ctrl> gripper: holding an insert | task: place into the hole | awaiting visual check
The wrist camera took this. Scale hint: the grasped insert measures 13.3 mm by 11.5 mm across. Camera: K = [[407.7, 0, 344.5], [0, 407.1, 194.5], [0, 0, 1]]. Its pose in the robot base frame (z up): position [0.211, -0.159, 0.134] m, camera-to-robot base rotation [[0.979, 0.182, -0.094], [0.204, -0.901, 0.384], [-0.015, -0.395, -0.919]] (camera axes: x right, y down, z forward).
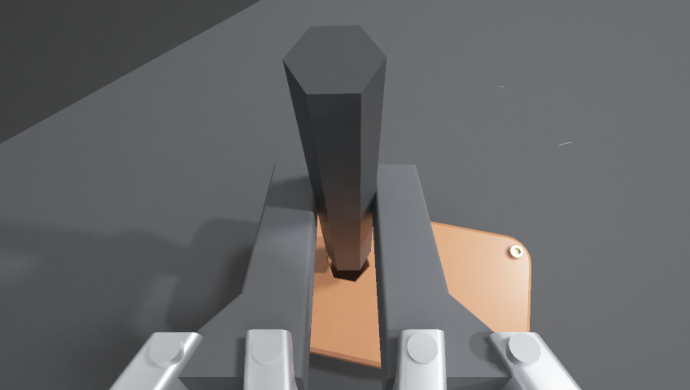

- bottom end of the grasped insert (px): [348, 251]
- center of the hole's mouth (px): [347, 261]
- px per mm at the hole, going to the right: 3.2
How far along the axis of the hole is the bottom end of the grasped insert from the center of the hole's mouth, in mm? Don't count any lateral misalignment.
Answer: Hard to tell from nearly end-on: probably 6 to 20 mm. A side view would settle it.
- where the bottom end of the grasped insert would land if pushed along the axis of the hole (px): [348, 258]
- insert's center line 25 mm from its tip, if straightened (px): [347, 223]
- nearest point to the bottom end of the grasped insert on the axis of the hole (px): [347, 254]
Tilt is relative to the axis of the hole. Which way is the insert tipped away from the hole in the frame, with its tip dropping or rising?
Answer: dropping
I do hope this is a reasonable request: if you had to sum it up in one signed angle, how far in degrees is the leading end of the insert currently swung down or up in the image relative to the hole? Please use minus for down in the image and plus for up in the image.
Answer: -2.9°
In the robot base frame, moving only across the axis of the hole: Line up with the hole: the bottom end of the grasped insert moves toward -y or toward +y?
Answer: -y
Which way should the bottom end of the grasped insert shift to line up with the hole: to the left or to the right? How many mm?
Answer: 0.3 mm left
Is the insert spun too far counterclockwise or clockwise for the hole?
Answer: Counterclockwise
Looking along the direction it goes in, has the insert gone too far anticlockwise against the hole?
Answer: Yes
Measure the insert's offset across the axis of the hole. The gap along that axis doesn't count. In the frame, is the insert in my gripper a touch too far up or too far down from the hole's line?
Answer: up
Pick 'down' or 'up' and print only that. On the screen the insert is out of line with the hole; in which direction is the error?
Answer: up
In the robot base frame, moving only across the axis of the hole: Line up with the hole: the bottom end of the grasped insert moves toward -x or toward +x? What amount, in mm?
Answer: 0.1 mm -x
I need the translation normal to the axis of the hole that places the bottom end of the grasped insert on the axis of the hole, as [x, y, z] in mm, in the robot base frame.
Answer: [-0.1, -1.0, 0.0]
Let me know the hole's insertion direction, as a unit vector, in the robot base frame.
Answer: [0.00, 0.00, -1.00]
